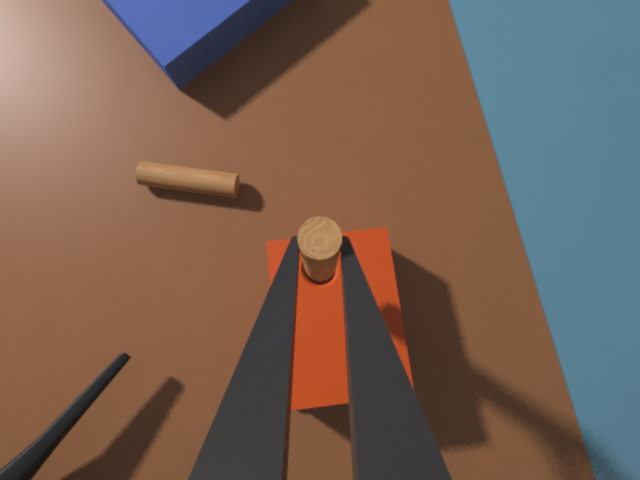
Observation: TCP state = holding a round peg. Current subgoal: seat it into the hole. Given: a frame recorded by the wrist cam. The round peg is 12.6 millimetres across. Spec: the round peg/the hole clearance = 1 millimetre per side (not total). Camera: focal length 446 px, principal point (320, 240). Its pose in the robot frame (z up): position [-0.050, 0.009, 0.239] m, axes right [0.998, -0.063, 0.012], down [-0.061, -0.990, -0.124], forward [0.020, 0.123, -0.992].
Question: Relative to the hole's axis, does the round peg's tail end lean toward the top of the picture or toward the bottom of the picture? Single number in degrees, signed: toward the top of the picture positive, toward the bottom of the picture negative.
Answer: -1

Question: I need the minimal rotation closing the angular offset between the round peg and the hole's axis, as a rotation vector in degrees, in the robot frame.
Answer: [-1, 0, 0]

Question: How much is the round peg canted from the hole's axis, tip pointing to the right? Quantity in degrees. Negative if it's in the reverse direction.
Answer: 0

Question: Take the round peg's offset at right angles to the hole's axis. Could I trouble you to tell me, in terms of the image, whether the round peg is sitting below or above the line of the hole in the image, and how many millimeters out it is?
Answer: Below, 3.1 mm

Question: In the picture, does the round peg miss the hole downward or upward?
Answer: It misses downward in the picture.

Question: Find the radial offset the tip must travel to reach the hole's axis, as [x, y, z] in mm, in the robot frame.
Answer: [0.0, 3.1, -0.3]

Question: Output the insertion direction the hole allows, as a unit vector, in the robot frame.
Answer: [0.01, -0.10, -1.00]

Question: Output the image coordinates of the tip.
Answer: (320, 265)

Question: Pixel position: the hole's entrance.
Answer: (320, 268)

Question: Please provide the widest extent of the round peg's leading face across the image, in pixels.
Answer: 32 px

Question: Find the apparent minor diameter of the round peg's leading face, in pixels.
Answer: 31 px

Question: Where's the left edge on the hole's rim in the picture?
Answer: (304, 268)

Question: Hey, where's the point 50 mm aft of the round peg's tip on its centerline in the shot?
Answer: (319, 238)

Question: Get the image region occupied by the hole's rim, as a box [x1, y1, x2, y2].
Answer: [304, 253, 335, 284]

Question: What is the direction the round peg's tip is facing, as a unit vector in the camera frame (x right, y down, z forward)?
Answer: [0.00, 0.20, 0.98]

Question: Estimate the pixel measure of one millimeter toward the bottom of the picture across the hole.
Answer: 2.2

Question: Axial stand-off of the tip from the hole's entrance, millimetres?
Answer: Unclear from nearly end-on: roughly 21 to 43 mm. A side view would help.

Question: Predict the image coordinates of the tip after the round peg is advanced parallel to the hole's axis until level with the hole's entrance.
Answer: (320, 275)
